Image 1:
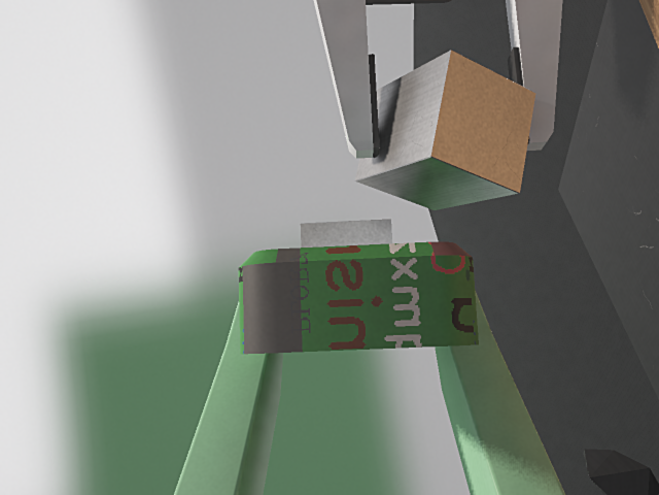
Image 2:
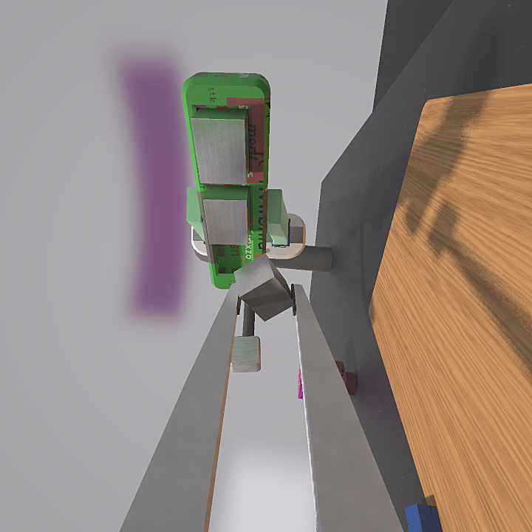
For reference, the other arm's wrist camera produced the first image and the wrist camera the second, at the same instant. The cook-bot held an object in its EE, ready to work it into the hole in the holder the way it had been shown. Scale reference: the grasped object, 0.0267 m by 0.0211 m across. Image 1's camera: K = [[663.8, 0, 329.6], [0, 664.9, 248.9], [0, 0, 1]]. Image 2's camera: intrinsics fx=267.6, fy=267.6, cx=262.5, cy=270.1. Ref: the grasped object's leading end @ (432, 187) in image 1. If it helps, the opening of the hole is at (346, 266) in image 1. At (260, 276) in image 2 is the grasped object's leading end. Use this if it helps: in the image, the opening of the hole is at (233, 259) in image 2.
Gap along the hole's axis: 15.1 mm
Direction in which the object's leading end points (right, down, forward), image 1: [-0.21, 0.96, -0.19]
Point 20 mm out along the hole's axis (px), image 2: (229, 281)
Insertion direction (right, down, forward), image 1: [0.04, 0.99, -0.14]
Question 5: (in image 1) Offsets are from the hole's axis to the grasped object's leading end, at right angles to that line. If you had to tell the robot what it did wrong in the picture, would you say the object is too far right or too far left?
I'd say it's too far right.
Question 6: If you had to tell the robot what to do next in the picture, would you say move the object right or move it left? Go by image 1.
I'd say move it left.
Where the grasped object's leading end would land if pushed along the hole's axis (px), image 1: (437, 262)
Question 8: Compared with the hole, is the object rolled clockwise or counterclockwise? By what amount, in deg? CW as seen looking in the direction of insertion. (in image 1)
Counterclockwise, 31°
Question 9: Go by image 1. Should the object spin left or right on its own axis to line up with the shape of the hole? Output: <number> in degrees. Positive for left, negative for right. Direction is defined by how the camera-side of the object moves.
31
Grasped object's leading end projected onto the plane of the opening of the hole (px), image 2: (261, 259)
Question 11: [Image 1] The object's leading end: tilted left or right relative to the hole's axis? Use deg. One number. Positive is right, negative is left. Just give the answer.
-14
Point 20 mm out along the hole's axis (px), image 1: (342, 167)
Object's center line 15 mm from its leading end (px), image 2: (266, 293)
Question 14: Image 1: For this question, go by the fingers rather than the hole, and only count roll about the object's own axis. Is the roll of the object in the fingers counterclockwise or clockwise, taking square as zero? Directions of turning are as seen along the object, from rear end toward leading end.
Counterclockwise
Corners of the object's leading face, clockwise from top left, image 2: (233, 271), (265, 252), (285, 280), (257, 297)
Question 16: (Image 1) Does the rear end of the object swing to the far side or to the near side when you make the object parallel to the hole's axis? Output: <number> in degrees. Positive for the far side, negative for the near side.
-4
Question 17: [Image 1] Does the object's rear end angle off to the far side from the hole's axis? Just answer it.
Yes
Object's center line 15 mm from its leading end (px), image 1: (445, 117)
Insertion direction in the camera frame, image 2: [0.02, -0.68, 0.74]
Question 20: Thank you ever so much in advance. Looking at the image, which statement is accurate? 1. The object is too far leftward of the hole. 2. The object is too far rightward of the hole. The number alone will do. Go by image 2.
2
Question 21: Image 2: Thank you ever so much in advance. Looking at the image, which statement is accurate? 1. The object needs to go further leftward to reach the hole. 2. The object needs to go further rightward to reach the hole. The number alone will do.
1
